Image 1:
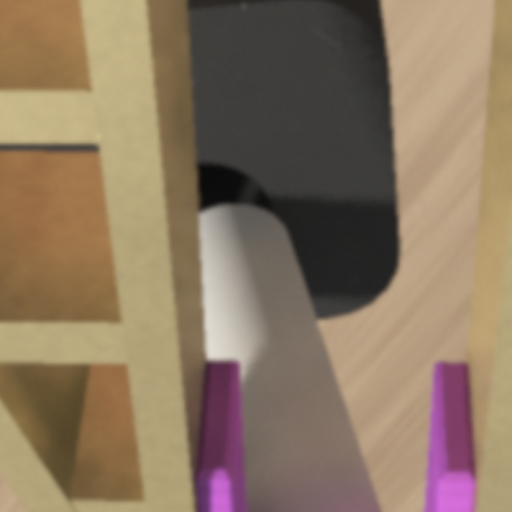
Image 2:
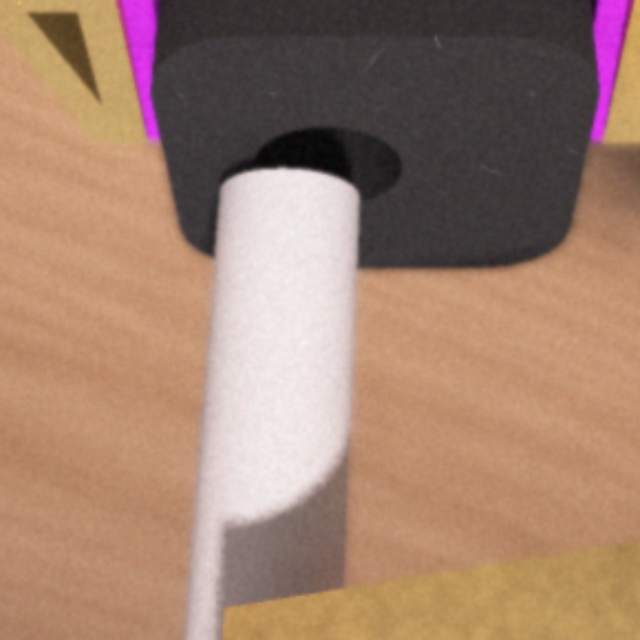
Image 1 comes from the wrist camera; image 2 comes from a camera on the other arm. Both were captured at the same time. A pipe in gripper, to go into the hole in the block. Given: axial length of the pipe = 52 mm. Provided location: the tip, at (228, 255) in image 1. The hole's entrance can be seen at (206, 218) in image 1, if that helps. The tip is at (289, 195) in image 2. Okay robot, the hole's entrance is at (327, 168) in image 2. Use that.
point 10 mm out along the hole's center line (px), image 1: (206, 290)
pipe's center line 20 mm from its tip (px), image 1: (273, 405)
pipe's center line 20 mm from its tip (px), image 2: (275, 441)
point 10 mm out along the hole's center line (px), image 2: (324, 277)
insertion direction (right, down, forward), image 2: [0.00, -0.80, 0.60]
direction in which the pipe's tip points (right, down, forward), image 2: [0.03, -0.89, 0.45]
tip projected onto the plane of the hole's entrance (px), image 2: (290, 178)
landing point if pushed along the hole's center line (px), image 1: (228, 244)

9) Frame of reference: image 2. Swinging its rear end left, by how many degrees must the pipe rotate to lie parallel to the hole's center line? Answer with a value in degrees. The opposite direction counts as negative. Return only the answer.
-1.1

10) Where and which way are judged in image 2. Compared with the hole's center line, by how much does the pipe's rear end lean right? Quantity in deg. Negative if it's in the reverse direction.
-1.1

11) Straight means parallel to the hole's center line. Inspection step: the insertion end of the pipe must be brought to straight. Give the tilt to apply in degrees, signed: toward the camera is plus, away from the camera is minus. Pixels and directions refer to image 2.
-10.2°

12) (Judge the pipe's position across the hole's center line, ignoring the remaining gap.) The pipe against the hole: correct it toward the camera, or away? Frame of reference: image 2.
toward the camera

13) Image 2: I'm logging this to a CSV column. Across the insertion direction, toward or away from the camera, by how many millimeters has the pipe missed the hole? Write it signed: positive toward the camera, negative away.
-2

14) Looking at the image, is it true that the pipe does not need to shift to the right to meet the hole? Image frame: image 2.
No

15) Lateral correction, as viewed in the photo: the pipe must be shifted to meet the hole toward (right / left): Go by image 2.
Right

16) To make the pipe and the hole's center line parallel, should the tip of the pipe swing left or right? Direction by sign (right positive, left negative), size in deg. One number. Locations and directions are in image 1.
10.2
